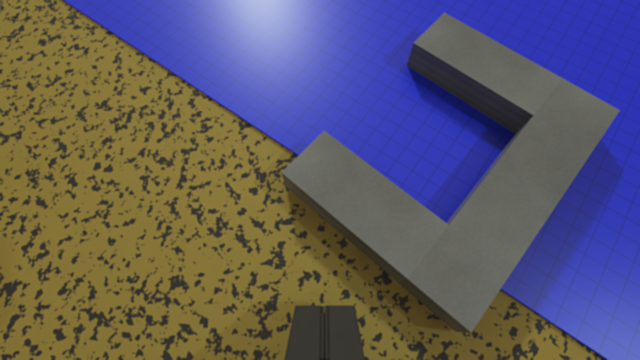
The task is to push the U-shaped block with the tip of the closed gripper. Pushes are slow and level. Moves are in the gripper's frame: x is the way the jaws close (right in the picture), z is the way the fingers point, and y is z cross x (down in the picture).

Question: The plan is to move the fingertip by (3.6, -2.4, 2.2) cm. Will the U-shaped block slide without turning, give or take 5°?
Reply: Yes

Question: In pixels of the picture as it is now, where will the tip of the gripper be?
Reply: (412, 242)

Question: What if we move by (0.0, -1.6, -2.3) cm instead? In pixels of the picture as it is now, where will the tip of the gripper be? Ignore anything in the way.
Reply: (324, 347)

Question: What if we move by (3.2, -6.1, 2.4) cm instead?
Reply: (409, 154)

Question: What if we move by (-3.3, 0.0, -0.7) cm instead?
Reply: (232, 345)

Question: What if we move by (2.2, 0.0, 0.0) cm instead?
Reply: (385, 330)
